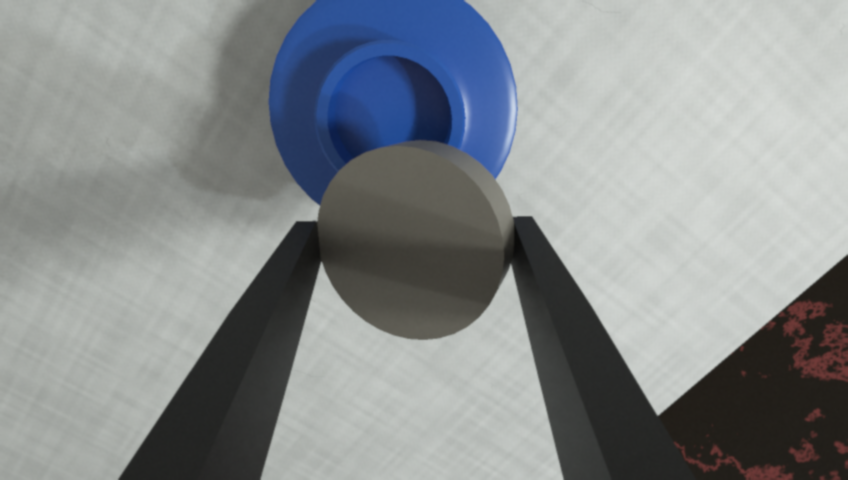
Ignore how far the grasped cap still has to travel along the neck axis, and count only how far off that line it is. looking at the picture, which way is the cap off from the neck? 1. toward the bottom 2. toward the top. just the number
1
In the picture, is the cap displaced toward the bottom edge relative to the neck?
Yes
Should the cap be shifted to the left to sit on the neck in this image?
Yes
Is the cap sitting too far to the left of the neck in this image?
No
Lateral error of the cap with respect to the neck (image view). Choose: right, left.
Right
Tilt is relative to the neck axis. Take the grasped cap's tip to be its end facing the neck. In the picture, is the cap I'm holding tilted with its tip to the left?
No
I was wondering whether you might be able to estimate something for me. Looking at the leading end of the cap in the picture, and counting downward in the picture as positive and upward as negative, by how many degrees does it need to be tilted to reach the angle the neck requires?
-3°
